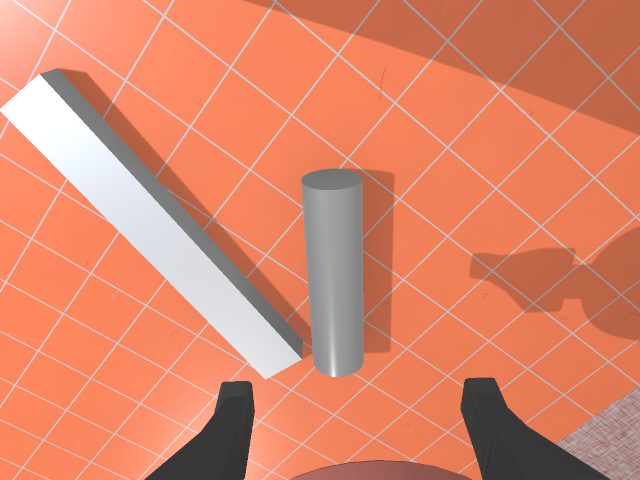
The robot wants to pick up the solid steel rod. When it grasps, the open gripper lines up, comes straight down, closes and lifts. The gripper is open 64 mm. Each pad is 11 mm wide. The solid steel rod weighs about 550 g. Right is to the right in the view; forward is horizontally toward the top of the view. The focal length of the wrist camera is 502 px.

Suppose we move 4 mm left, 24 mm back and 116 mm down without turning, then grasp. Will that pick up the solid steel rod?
Yes

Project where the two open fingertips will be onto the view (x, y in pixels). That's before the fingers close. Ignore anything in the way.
(274, 270) and (393, 268)

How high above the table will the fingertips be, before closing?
6 mm
